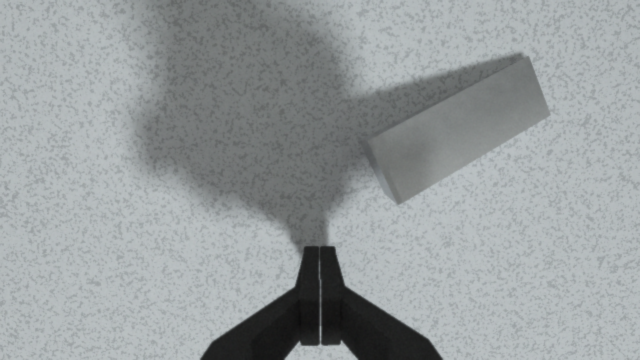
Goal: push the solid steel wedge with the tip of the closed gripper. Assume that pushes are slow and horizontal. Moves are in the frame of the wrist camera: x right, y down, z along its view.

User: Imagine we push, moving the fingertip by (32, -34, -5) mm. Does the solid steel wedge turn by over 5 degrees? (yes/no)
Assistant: no
